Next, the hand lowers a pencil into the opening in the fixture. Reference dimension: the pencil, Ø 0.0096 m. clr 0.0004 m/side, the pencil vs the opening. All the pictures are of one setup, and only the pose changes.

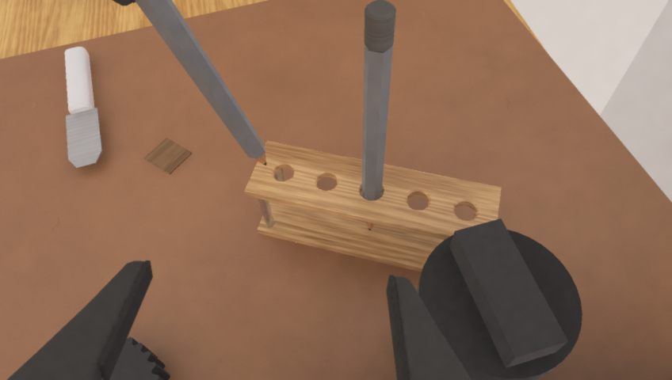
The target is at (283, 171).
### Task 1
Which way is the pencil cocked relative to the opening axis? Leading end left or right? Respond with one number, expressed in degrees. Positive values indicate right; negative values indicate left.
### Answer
11

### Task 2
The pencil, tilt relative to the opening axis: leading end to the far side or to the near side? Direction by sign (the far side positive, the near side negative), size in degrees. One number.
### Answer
5

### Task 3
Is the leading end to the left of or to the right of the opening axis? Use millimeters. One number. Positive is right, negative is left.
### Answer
-7.5

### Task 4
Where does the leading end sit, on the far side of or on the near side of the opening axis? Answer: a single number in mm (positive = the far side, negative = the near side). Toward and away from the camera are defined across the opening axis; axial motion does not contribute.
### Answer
6.4

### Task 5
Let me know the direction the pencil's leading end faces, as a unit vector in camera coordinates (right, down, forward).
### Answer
[0.20, 0.43, 0.88]

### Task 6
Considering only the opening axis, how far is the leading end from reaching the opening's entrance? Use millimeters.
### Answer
0.3 mm

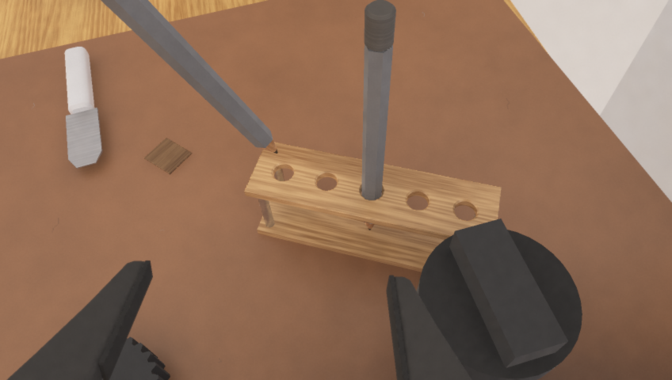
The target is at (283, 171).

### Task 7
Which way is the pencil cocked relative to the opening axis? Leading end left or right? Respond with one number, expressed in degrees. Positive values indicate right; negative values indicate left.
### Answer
19

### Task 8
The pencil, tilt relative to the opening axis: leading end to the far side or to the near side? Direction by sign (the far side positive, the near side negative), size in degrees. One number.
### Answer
6

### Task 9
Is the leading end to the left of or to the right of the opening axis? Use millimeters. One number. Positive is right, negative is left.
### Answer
-1.1

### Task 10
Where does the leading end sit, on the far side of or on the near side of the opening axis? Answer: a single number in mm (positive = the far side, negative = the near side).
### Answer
-1.3

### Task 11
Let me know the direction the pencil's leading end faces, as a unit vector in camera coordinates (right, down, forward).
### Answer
[0.33, 0.37, 0.87]

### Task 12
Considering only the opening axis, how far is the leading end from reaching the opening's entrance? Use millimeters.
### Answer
16.8 mm

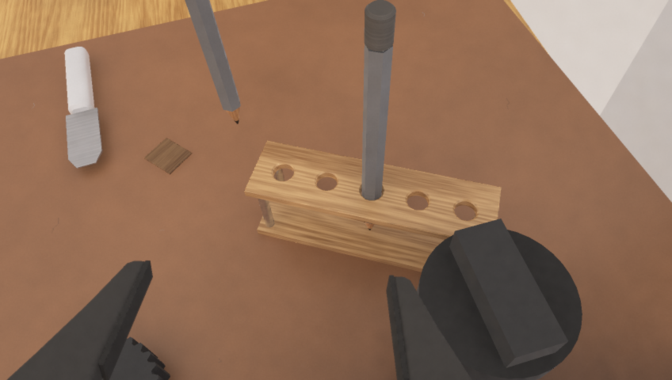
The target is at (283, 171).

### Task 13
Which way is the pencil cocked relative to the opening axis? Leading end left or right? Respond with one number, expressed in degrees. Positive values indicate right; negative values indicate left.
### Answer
1

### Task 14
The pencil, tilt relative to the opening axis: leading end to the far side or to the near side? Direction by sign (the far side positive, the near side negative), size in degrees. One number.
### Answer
0

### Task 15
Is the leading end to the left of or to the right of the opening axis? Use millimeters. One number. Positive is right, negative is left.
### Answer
-15.8

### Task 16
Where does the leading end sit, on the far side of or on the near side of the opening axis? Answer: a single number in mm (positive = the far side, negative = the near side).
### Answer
28.8

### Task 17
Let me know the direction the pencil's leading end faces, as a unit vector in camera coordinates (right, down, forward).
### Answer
[0.05, 0.55, 0.83]

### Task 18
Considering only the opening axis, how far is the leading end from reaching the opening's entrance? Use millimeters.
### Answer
9.4 mm

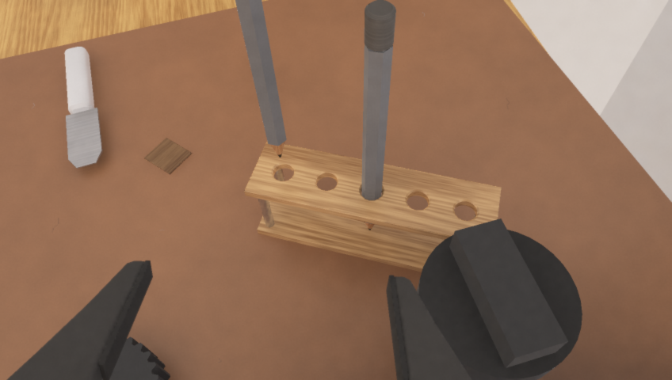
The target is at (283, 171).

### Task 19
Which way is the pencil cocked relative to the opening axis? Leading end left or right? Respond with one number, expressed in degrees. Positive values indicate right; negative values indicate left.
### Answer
0

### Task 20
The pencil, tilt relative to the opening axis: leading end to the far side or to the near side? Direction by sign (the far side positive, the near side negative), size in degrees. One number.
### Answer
0

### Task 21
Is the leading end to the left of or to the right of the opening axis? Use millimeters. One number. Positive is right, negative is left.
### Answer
0.0

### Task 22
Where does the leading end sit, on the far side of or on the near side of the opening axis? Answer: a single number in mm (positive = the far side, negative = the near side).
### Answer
0.0

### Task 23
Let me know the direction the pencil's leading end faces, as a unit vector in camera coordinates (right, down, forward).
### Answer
[0.03, 0.56, 0.83]

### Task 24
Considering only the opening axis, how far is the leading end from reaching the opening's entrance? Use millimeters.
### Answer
11.8 mm

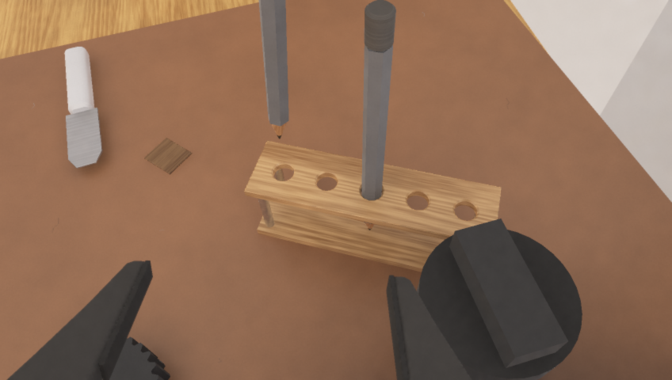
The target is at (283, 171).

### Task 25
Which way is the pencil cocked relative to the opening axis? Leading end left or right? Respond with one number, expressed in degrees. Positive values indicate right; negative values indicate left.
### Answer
-5

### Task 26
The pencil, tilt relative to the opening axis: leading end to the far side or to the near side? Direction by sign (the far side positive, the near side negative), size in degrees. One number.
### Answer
2

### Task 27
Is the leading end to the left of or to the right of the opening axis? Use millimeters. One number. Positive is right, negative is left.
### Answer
1.4

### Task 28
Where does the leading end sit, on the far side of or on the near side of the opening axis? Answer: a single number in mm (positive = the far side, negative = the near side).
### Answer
4.3

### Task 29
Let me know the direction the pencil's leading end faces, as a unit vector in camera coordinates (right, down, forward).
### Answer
[-0.06, 0.55, 0.84]

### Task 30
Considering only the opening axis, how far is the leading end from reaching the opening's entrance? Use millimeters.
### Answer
20.1 mm
